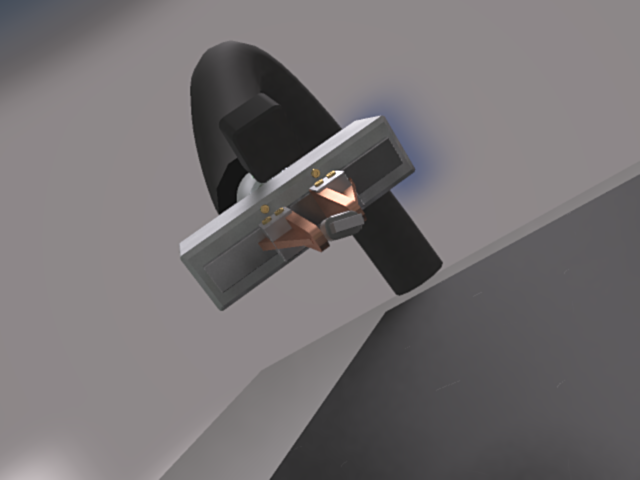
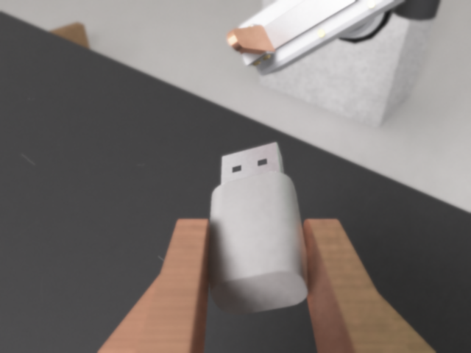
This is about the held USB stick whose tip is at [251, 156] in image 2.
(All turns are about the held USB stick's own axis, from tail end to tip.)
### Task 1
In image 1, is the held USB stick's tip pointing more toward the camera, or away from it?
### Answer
toward

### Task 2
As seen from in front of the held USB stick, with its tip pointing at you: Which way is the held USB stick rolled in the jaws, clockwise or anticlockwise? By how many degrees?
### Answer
18° clockwise

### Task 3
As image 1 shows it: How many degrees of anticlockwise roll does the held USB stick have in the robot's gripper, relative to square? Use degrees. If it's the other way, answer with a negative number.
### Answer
-18
